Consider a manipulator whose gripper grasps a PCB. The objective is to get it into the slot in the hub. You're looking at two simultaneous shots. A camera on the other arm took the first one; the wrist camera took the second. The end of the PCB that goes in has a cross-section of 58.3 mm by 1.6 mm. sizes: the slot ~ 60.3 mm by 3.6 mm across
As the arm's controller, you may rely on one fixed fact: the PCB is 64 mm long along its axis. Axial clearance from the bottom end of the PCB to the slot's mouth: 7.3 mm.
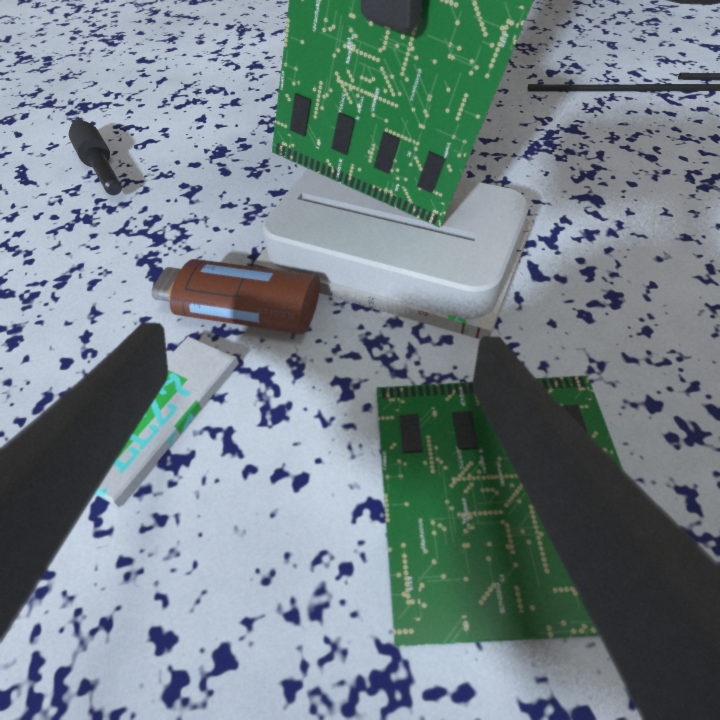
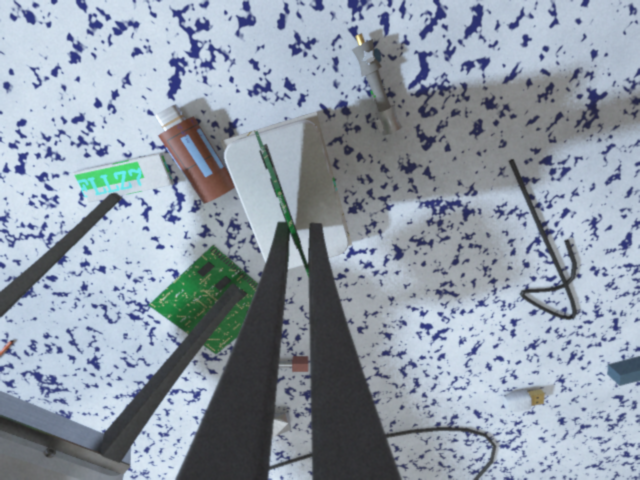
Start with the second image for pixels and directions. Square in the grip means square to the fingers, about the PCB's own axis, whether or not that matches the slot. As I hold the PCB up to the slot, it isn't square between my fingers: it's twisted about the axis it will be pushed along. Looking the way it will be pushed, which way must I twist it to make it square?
Clockwise
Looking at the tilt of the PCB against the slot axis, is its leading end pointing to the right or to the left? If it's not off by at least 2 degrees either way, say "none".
left
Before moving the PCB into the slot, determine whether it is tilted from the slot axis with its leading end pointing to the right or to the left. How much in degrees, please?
15 degrees left
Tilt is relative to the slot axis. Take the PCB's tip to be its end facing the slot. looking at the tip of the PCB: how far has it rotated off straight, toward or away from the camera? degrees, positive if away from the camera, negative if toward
-6°
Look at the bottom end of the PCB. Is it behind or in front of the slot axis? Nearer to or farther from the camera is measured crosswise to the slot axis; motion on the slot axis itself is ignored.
in front
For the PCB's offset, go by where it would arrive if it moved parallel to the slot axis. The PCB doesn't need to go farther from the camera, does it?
Yes, it does.
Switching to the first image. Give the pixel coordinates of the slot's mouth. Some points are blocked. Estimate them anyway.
(383, 215)
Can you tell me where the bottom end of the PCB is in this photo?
(355, 188)
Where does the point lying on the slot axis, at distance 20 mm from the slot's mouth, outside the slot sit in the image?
(382, 158)
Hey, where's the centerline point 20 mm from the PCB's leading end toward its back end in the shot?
(370, 126)
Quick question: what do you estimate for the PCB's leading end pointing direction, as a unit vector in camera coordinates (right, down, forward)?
[-0.23, 0.64, 0.73]
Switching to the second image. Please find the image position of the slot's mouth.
(282, 200)
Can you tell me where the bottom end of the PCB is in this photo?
(276, 186)
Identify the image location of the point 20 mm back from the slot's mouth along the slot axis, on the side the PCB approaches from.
(280, 211)
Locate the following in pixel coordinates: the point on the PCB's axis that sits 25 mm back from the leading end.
(285, 209)
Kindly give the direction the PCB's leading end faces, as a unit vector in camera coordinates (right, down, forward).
[-0.26, -0.54, 0.80]
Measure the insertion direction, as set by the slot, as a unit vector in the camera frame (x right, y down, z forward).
[-0.05, -0.40, 0.91]
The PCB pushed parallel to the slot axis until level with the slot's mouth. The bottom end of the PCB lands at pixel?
(277, 182)
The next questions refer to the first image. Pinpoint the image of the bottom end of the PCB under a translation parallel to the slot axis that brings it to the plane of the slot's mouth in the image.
(356, 208)
